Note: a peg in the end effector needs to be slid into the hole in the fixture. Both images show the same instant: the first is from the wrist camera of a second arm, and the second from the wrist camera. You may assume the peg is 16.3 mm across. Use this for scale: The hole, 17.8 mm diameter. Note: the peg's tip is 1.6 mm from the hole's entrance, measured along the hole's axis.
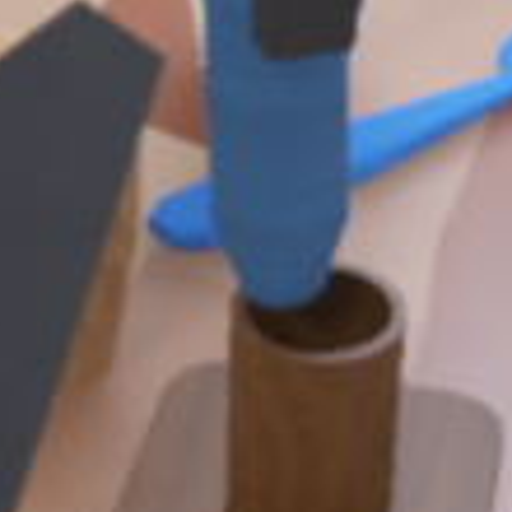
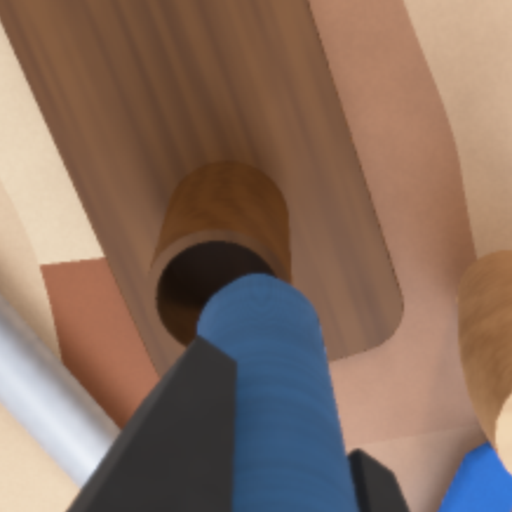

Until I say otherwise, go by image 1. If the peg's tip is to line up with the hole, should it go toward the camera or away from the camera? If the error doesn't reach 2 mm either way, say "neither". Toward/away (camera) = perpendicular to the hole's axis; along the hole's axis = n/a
Toward
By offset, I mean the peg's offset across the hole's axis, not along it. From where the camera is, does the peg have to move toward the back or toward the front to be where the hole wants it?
front
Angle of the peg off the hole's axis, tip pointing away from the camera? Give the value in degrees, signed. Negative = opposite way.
1.3
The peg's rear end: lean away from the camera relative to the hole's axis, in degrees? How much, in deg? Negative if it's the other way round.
-1.3
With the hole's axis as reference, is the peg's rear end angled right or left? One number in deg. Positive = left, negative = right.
2.9
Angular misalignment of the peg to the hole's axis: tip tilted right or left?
Right
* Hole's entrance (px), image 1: (318, 308)
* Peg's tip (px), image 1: (281, 280)
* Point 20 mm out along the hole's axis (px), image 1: (326, 165)
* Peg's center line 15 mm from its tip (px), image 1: (279, 175)
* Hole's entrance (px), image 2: (218, 300)
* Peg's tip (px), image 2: (257, 308)
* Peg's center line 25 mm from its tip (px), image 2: (261, 387)
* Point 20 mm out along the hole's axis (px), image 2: (210, 365)
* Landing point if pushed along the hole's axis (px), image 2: (257, 303)
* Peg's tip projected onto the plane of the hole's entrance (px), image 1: (281, 291)
